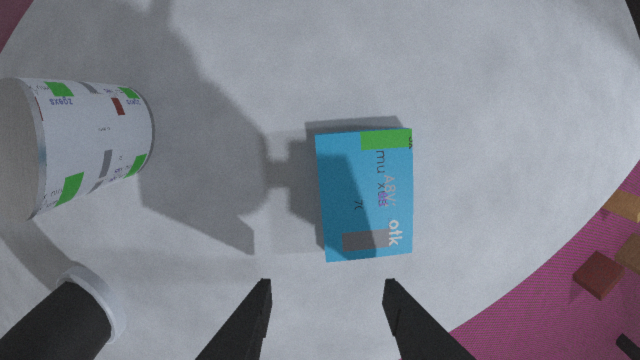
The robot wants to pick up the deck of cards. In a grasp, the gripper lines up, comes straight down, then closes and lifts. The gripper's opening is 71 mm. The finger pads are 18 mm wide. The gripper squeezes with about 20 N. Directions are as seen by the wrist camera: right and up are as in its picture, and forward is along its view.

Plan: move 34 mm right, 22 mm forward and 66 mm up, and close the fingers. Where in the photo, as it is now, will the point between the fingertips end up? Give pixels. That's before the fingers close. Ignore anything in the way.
[377, 187]

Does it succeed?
No

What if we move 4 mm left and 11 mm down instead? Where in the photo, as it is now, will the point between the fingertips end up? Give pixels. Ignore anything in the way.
[321, 308]

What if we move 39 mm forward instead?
[326, 273]
